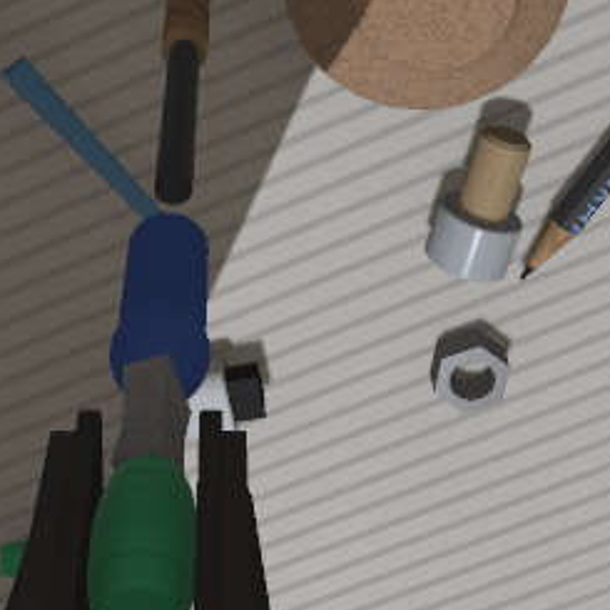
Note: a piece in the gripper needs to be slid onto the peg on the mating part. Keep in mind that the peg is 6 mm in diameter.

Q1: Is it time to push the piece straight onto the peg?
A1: Yes. It's lined up and straight, so push it straight on.
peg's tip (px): x=173, y=191
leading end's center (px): x=168, y=247
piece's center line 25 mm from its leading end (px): x=160, y=345
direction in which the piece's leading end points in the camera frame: [0.00, -0.33, 0.94]
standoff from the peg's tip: 17.7 mm
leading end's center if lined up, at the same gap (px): x=168, y=247
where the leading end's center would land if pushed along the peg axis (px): x=173, y=191
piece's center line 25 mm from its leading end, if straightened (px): x=160, y=345
